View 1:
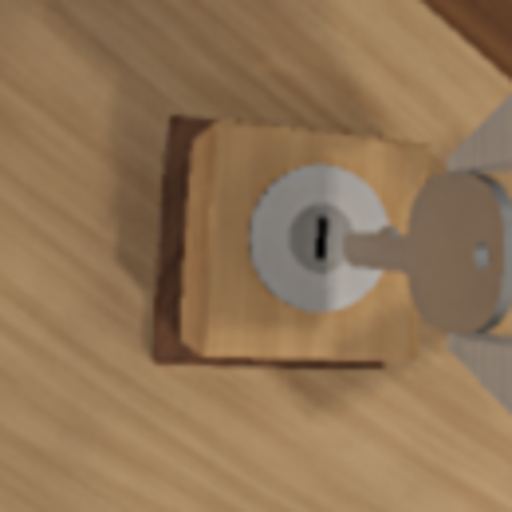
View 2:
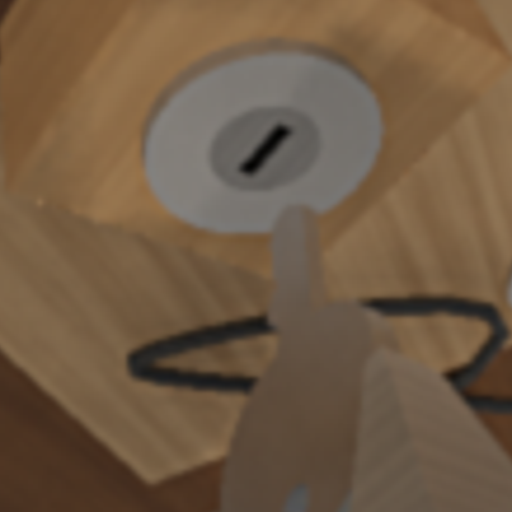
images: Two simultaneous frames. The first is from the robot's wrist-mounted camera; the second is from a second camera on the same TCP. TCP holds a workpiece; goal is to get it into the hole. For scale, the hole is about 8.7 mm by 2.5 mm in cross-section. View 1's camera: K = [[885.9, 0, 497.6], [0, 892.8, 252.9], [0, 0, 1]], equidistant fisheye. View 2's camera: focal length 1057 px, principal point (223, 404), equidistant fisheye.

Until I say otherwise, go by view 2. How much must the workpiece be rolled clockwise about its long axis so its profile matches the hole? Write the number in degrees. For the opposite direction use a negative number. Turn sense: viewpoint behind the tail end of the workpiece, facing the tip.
4
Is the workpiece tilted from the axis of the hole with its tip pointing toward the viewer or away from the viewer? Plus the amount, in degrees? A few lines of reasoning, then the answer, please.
If it were straight, the workpiece would be seen about 47° from end-on
It's seen about 36° from end-on
Its tail end leans 47 - 36 = 11° toward the viewer, so its tip points away from the viewer
=> 11 degrees away
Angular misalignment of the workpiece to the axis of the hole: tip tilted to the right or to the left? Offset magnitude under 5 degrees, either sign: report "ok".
right
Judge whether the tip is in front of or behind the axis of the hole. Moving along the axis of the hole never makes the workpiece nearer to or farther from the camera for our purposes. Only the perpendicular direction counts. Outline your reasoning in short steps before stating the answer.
View 2: tip at (287, 216), hole at (265, 150)
View 1: tip at (346, 244), hole at (321, 238)
Let g be the gap along the axis, d the offset away from view 2's camera, and s the offset to the right in view 2
s ≈ 0.2 mm
In view 2 it looks 8.1 mm out along the axis: 0.69 g + 0.73 d = 8.1
In view 1 it looks 4.6 mm out along the axis: 0.27 g - 0.64 d - 0.72 s = 4.6
Solving: g = 13.5 mm, d = -1.7 mm
=> in front
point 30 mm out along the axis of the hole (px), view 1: (368, 235)
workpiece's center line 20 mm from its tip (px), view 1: (405, 248)
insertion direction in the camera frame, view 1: [-0.46, 0.00, 0.89]
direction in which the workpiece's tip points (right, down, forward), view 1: [-0.65, -0.05, 0.76]
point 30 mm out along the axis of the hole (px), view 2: (322, 336)
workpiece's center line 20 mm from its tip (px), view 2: (297, 333)
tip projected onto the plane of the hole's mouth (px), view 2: (263, 140)
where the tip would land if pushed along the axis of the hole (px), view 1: (326, 244)
